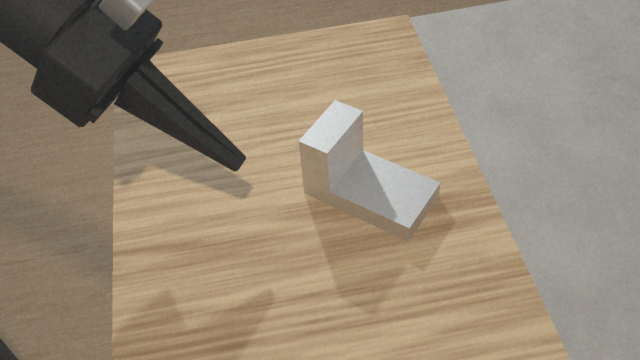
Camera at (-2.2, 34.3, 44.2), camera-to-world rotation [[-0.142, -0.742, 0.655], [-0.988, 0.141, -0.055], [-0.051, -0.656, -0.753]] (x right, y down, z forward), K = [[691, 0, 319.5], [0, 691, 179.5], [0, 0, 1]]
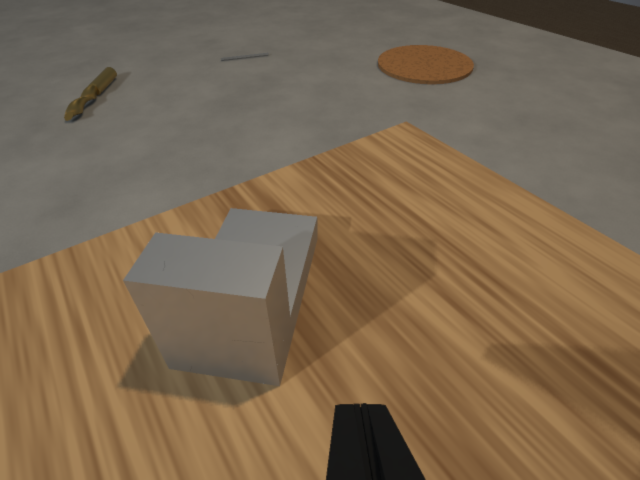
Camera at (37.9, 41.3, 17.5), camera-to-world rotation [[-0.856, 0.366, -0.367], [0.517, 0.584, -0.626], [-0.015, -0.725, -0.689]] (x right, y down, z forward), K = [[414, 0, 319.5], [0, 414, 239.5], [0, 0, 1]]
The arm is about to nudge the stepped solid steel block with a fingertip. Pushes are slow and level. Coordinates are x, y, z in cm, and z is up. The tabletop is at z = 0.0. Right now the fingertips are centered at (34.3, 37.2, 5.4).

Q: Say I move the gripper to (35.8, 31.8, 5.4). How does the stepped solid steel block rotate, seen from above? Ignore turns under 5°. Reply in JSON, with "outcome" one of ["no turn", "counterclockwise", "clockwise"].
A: {"outcome": "no turn"}
